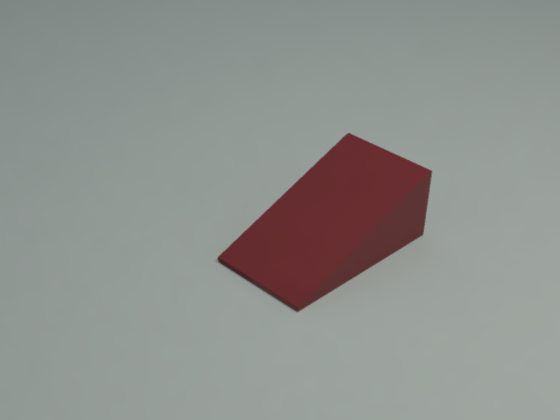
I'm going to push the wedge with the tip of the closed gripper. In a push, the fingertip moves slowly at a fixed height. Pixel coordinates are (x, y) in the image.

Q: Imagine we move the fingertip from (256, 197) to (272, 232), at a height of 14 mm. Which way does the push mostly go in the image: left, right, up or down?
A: down

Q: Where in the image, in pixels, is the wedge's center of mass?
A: (342, 216)

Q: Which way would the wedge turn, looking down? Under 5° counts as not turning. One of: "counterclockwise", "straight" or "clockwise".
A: counterclockwise
